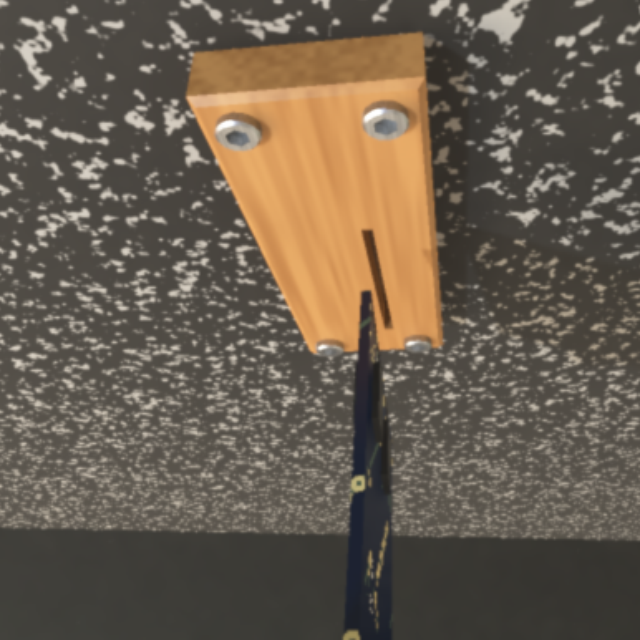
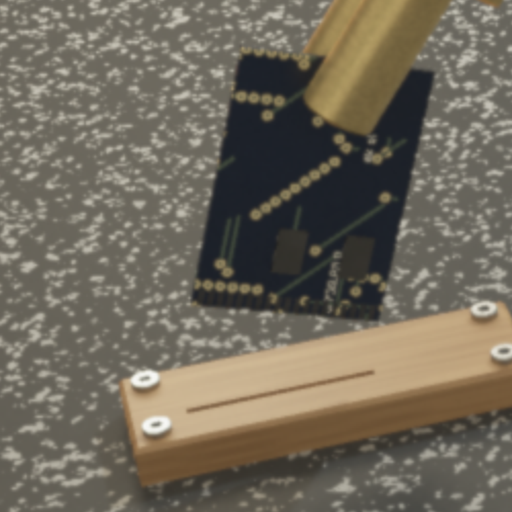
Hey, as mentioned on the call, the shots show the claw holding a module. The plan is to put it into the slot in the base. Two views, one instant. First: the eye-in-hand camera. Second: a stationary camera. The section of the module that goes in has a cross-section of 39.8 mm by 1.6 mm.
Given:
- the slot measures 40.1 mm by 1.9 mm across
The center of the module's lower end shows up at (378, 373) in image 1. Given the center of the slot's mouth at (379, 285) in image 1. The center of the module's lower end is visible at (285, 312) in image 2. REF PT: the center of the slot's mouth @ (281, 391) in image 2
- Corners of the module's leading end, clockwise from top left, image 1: (361, 290), (371, 289), (392, 439), (383, 440)
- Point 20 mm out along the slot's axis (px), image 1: (380, 388)
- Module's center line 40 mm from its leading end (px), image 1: (373, 621)
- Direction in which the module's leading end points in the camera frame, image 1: [0.02, -0.65, 0.76]
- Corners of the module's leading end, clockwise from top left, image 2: (190, 302), (376, 319), (378, 322), (191, 306)
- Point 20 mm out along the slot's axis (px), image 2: (267, 310)
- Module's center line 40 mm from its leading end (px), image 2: (321, 140)
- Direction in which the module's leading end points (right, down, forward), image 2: [-0.26, 0.88, 0.39]
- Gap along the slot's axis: 18.6 mm
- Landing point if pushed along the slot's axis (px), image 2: (297, 387)
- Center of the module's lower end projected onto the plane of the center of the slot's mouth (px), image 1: (377, 277)

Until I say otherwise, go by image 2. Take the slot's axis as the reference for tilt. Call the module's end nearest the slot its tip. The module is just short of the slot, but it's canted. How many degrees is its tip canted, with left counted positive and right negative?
+19°

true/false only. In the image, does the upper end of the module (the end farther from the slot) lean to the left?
false

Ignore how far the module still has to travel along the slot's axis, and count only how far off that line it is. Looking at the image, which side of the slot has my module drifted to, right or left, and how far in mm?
Right, 3.5 mm

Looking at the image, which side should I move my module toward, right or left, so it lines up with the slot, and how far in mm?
Left, 3.5 mm

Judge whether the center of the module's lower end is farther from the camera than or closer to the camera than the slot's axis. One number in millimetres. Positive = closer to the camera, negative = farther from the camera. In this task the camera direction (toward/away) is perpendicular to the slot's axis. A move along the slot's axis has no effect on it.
-0.3

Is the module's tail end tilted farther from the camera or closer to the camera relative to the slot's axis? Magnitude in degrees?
Farther, 1°
